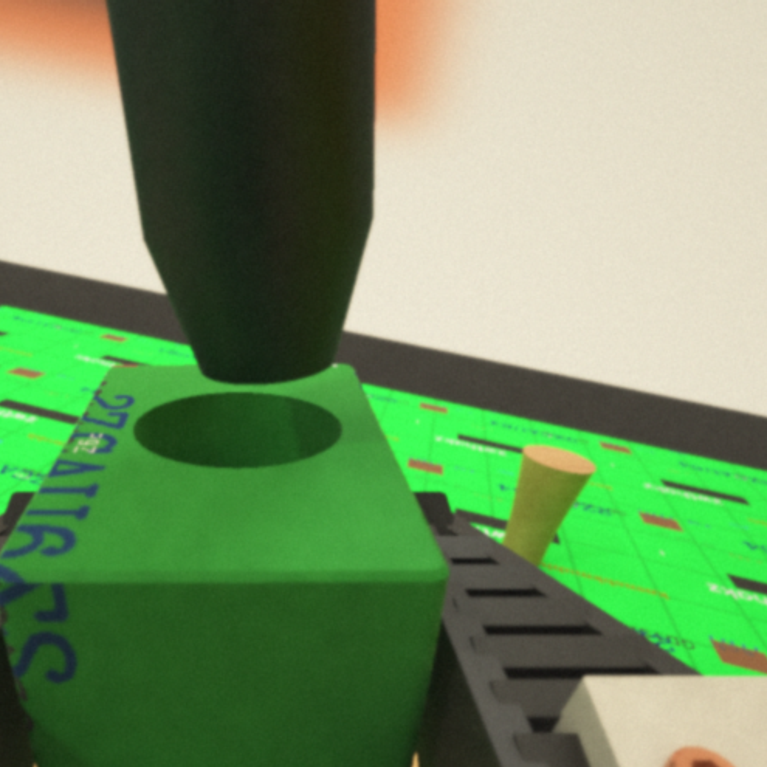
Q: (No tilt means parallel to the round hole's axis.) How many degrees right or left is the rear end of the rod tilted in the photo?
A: 5.1° left.
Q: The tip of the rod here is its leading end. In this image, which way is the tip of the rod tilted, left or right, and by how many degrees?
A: Right, 5.1 degrees
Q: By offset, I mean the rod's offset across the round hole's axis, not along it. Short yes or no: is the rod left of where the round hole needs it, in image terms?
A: No
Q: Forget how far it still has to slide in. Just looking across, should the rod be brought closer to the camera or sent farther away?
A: farther away
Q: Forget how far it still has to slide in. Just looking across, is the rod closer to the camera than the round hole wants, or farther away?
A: closer
